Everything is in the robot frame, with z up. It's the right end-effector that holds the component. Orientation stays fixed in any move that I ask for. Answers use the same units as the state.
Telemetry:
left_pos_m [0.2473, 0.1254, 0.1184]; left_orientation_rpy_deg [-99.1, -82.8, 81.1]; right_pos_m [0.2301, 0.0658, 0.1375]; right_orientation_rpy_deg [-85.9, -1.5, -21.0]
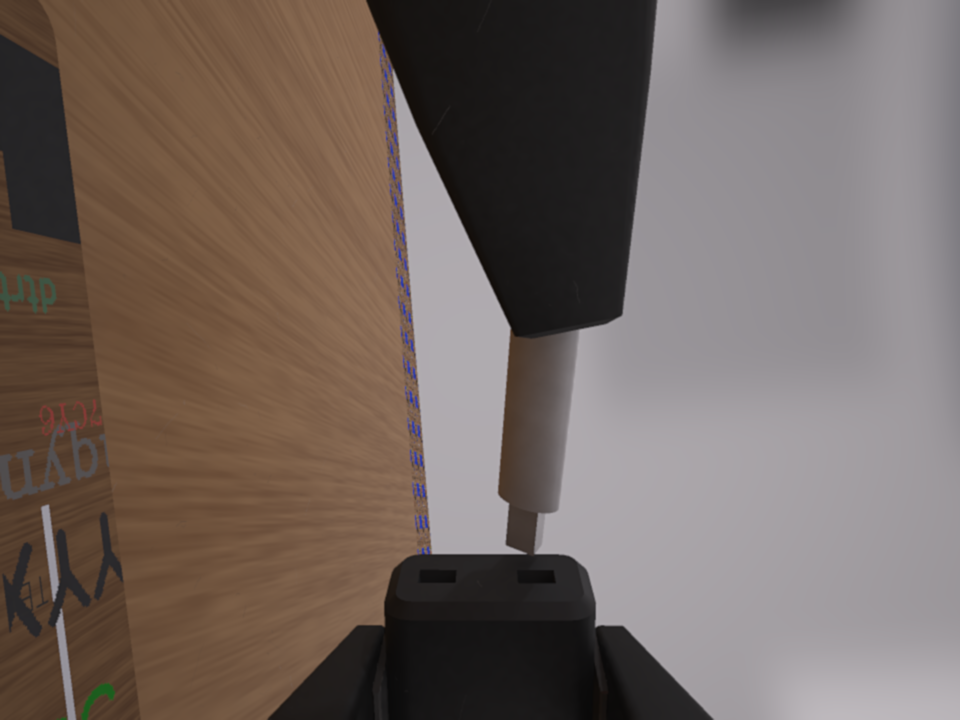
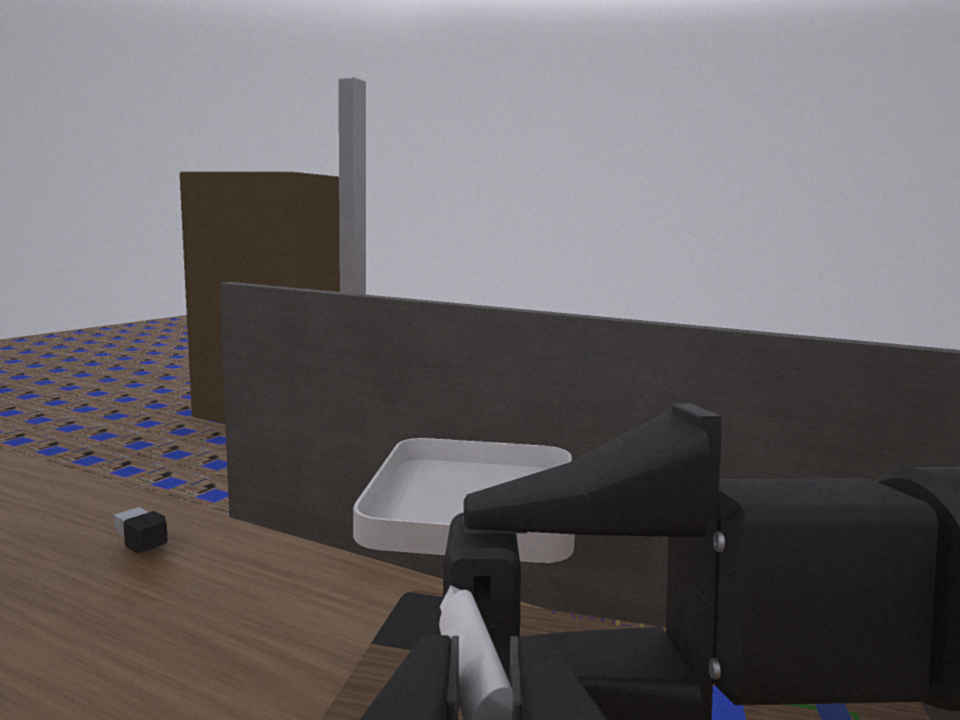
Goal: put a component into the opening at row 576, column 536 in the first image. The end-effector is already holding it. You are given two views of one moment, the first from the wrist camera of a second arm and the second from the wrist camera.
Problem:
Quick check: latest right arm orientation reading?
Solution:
[-85.9, -1.5, -21.0]
